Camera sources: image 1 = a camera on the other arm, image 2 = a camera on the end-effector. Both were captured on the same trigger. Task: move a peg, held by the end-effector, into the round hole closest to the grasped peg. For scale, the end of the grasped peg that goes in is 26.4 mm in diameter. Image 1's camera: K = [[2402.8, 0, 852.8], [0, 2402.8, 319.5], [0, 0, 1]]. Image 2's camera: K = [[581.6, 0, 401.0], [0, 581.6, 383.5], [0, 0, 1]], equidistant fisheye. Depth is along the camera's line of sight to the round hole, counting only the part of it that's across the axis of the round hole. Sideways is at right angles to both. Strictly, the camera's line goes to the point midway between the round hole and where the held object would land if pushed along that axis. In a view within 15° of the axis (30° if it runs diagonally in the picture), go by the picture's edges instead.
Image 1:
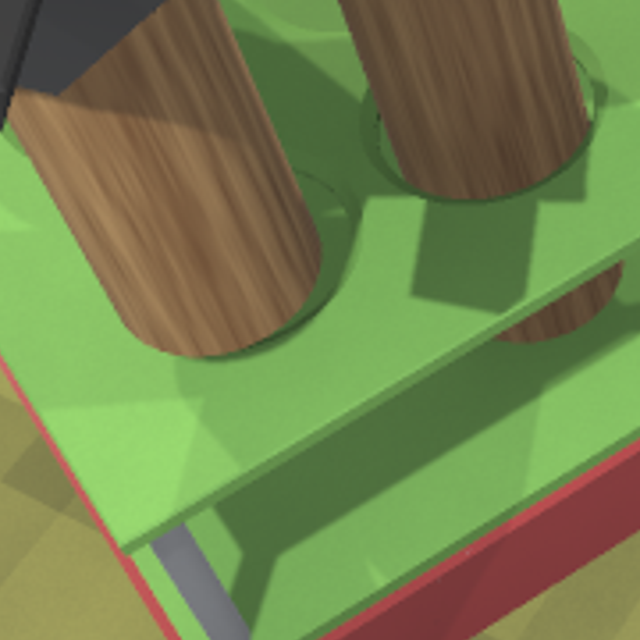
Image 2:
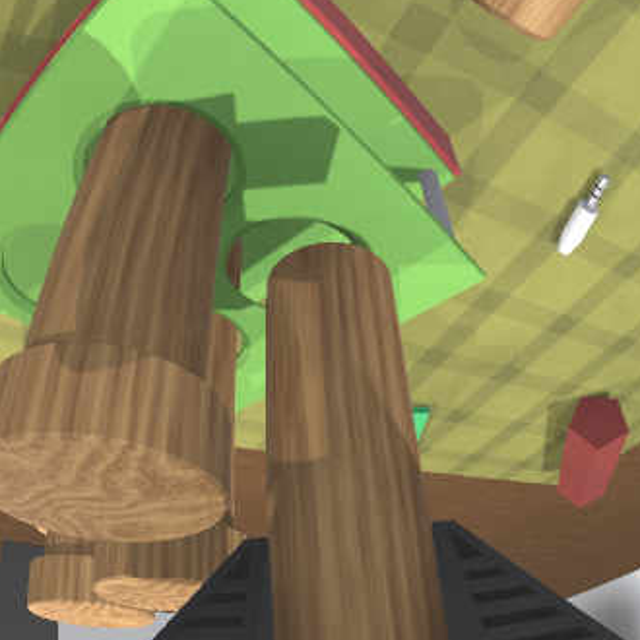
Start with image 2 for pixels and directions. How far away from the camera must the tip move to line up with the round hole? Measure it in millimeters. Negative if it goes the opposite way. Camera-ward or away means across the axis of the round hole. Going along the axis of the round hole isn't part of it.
1.2
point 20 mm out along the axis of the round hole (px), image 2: (293, 347)
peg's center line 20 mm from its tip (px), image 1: (173, 180)
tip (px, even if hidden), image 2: (328, 280)
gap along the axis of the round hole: 3.6 mm
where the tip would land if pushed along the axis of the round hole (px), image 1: (230, 295)
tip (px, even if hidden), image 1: (222, 278)

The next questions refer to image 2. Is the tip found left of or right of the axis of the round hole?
right

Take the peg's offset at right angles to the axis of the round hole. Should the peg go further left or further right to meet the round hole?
left
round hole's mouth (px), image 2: (292, 273)
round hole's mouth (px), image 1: (235, 246)
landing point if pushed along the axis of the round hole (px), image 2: (327, 268)

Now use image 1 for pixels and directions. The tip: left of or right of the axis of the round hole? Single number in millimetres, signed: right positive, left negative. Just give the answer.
-3.3
